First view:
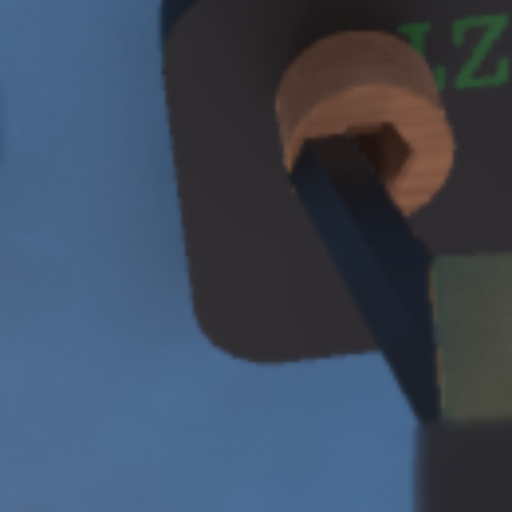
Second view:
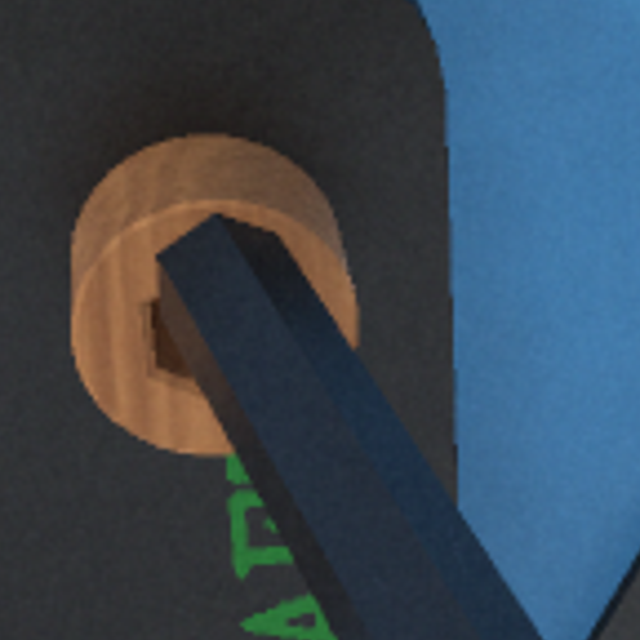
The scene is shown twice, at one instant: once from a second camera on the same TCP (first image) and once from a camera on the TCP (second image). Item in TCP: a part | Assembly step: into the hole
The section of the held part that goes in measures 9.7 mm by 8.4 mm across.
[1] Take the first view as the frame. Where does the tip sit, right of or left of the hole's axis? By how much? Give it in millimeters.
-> Left, 5.2 mm
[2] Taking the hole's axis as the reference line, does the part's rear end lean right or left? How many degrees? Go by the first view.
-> Right, 8°
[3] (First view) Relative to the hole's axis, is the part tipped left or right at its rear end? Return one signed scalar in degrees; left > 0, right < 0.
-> -8
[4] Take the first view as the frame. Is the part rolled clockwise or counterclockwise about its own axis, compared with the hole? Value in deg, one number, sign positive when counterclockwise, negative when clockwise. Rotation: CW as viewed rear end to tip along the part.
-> 0
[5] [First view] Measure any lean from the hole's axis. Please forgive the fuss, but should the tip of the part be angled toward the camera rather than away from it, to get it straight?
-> Yes
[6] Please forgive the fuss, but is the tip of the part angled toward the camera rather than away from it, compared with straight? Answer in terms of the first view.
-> No
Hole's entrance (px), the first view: (371, 158)
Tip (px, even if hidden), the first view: (327, 167)
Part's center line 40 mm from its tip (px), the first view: (420, 321)
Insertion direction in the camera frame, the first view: [-0.08, -0.57, 0.82]
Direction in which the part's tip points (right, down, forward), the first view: [-0.17, -0.36, 0.92]
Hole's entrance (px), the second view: (217, 333)
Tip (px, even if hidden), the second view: (216, 270)
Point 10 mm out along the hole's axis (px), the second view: (225, 398)
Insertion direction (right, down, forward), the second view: [-0.21, -0.45, 0.87]
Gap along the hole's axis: 1.2 mm
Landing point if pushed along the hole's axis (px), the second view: (216, 263)
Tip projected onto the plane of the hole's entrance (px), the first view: (326, 161)
